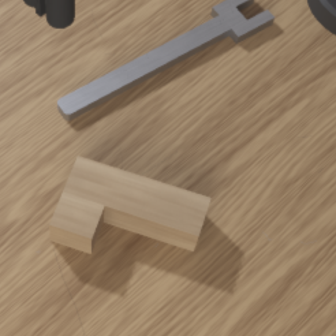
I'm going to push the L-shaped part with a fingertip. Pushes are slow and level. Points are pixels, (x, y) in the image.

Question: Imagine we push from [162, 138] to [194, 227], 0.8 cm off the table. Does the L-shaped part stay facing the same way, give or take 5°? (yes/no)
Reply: no
